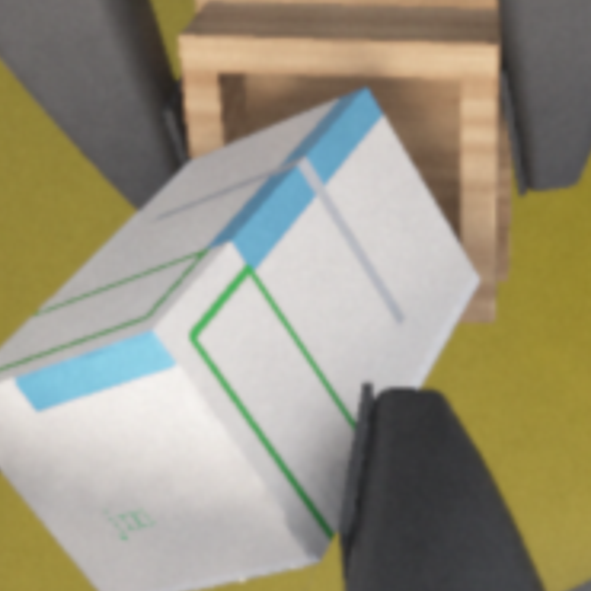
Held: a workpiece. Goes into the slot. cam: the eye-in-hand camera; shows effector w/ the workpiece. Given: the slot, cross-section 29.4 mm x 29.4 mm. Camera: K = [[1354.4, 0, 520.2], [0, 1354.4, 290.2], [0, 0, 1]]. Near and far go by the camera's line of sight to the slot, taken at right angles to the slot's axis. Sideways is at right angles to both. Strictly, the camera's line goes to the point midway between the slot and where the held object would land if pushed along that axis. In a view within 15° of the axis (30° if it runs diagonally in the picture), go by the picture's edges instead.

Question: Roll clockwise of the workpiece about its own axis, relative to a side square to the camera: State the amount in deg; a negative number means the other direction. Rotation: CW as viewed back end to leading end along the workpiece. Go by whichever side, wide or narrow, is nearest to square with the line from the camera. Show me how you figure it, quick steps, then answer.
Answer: Across its leading end, its midline runs from [278, 126] to [389, 304]
Square to the camera, that would run from [248, 151] to [421, 283]
So it's rolled about 26° clockwise
=> 26
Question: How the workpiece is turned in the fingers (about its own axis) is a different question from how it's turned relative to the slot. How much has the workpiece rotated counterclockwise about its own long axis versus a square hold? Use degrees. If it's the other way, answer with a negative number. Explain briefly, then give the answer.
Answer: Across its leading end, its midline runs from [278, 126] to [389, 304]
Square in the fingers, that would run from [329, 121] to [341, 306]
So it's rolled about 30° counterclockwise
=> 30
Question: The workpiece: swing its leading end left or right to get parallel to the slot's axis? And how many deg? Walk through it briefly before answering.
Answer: Leading end at [336, 218]
30 mm back along its center line: [221, 365]
If it were straight, that would be at [294, 344]
The difference has a component of 63.3 px left
At about 10.15 px/mm, that's 63.3 / 10.15 = 6.2 mm
Its back end leans asin(6.2 / 30) = 12° that way, so its leading end points right
=> 12° left
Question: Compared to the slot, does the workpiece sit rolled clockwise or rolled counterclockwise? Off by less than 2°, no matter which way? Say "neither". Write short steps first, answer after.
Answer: Across its leading end, its midline runs from [278, 126] to [389, 304]
Matched to the slot, that would run from [328, 121] to [343, 306]
So it's rolled about 29° counterclockwise
=> Counterclockwise
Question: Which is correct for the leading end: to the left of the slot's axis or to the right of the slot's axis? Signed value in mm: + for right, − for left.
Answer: 0.2
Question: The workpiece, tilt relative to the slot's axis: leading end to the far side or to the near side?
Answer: Near side
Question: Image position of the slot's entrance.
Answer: [344, 188]
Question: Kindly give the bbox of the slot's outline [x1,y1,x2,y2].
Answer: [216, 71, 462, 295]
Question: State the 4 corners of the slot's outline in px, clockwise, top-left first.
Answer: [216, 71], [462, 78], [461, 295], [235, 289]
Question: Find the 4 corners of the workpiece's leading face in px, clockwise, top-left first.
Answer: [197, 160], [366, 90], [476, 276], [309, 330]
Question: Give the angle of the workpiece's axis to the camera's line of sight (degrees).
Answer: 39
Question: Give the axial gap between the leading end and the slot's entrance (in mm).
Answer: 9.2
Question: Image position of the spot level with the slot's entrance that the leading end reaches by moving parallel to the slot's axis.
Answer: [346, 187]
